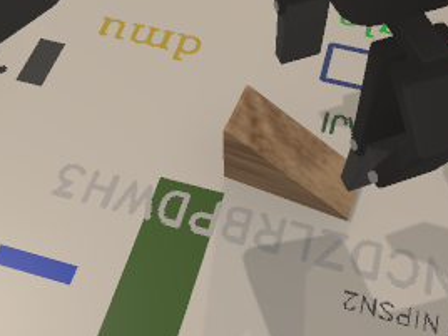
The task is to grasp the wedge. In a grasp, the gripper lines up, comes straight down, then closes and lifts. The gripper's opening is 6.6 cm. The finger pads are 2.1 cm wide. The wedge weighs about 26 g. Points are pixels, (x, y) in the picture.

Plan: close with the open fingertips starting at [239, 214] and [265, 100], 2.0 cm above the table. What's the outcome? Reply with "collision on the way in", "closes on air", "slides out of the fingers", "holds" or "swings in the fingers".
holds
